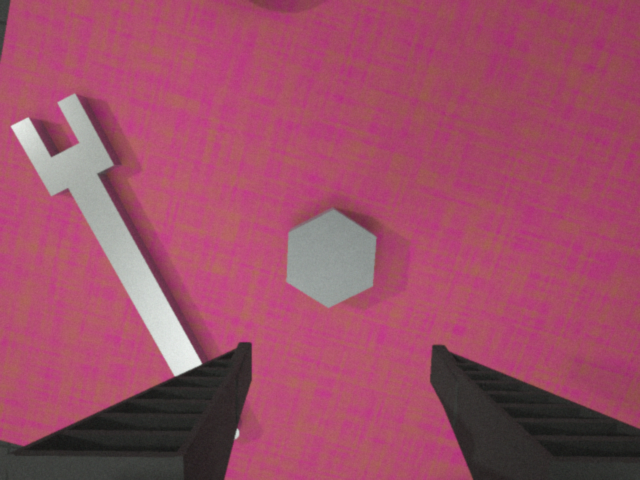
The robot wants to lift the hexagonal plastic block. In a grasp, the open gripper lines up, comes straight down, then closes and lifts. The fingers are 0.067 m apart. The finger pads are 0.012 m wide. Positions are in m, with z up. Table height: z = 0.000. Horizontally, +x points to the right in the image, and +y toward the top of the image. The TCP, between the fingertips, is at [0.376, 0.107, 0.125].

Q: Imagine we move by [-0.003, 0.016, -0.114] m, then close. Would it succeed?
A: Yes

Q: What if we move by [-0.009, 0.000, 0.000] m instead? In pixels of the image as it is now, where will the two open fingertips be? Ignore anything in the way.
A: [228, 361] and [407, 363]

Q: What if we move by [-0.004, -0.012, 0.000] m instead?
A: [242, 391] and [418, 393]

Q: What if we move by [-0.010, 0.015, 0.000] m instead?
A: [222, 322] and [404, 324]

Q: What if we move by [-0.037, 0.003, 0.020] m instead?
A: [129, 378] and [334, 381]

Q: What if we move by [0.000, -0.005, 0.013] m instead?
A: [246, 391] and [439, 393]

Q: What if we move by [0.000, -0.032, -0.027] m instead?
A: [263, 402] and [411, 404]

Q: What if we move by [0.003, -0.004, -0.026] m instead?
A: [268, 343] and [421, 345]

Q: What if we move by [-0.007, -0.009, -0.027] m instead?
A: [246, 352] and [398, 354]
